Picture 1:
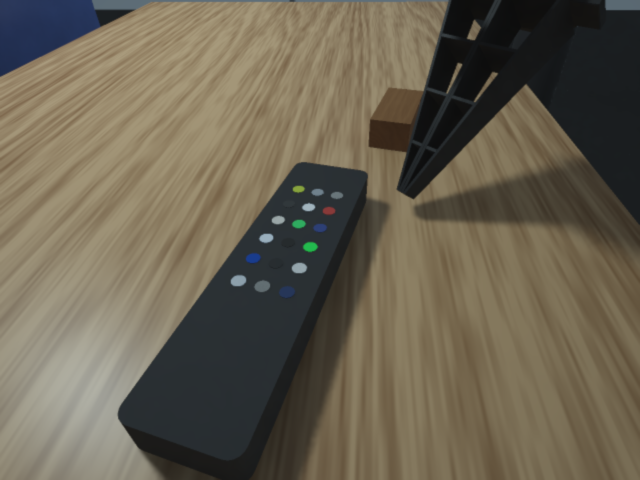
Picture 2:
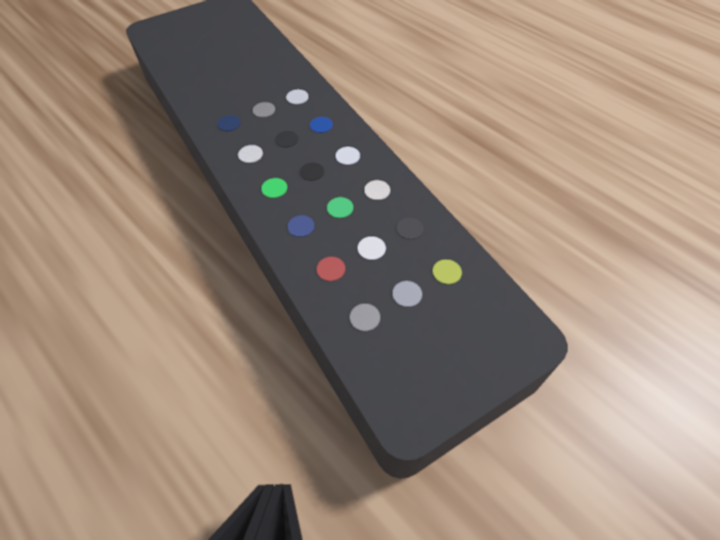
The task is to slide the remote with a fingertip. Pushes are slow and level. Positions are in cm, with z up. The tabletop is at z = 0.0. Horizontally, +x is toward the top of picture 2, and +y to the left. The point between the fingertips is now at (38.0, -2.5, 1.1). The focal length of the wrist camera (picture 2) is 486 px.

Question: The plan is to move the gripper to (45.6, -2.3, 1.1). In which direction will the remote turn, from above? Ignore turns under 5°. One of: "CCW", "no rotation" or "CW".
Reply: CCW

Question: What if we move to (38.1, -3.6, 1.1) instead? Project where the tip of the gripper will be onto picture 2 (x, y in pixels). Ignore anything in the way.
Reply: (329, 510)

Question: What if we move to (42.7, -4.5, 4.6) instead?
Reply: (377, 226)
